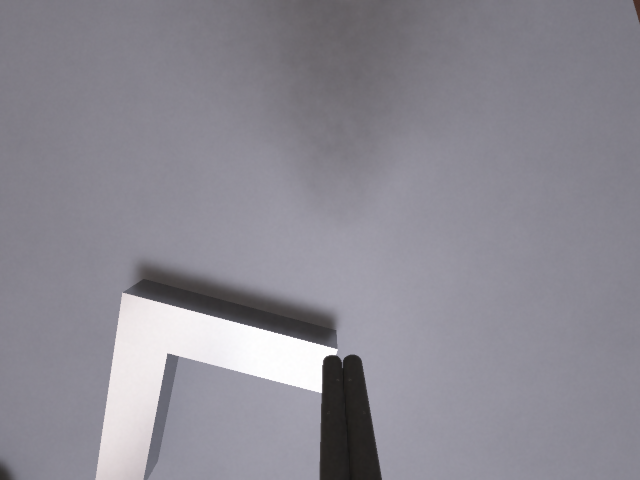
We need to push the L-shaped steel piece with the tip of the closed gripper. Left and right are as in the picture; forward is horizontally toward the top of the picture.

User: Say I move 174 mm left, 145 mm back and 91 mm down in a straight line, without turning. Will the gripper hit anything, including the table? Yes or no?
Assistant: Yes
